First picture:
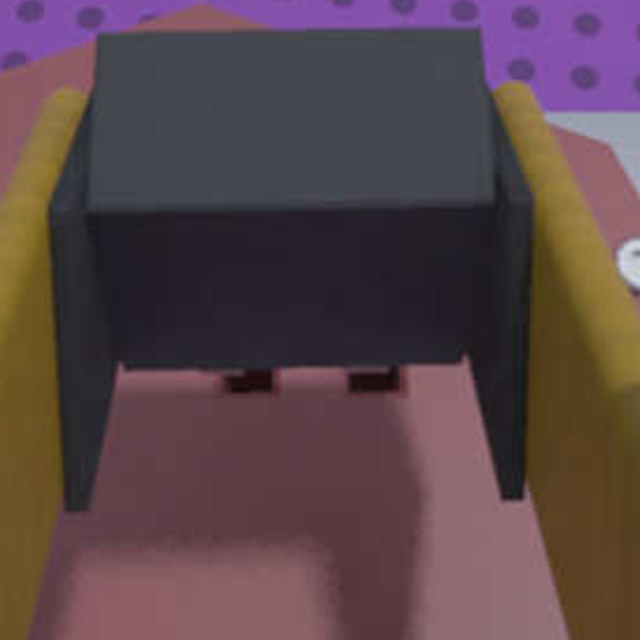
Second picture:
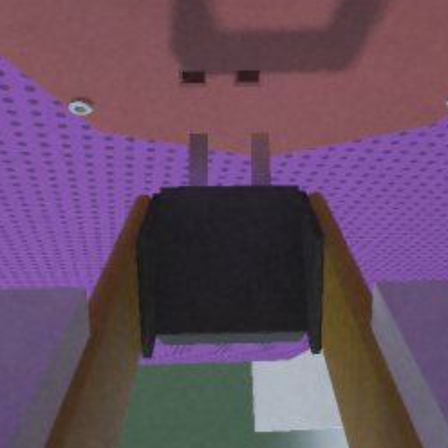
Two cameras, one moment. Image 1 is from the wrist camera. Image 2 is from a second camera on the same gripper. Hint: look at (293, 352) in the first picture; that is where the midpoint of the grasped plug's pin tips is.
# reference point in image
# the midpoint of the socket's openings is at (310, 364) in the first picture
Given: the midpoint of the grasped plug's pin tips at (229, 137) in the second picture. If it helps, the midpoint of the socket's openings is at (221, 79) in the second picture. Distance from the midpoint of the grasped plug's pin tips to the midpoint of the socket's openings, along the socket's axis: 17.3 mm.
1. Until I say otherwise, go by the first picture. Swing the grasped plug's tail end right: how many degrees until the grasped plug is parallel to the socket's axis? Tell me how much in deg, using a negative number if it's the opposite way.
-1

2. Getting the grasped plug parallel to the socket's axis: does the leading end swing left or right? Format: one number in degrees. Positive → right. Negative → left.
1

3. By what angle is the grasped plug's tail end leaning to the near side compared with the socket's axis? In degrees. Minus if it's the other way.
-2

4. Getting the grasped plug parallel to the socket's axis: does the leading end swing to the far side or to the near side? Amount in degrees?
Far side, 2°

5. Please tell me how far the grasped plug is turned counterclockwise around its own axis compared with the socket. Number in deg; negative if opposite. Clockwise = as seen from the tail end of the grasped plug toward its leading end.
1

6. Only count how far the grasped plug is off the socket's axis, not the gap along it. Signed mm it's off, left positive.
1.4 mm

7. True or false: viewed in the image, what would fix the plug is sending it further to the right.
True

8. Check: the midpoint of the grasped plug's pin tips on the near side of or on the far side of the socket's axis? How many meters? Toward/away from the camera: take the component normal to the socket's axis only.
Near side, 0.0052 m

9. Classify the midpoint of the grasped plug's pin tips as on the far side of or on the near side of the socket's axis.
Near side

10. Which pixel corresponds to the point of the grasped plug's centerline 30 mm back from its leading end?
(291, 179)

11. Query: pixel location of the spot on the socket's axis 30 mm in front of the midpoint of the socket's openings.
(304, 229)

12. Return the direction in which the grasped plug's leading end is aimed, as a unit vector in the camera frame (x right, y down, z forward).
[-0.02, 0.59, 0.81]

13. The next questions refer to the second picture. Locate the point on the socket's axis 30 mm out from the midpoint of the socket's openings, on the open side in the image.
(225, 206)

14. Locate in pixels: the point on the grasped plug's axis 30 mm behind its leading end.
(231, 289)

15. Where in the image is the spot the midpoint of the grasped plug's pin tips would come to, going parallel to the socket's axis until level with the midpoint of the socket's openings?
(226, 65)

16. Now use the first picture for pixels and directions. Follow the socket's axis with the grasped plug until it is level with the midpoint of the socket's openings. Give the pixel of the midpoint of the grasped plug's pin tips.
(298, 419)

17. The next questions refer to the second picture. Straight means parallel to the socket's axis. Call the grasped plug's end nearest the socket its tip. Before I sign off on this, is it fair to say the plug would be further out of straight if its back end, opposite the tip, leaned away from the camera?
Yes

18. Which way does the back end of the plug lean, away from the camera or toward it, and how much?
Away from the camera, 2 degrees.

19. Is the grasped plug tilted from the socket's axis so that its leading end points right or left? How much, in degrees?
Right, 1°

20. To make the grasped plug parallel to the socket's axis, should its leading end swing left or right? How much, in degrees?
Left, 1°
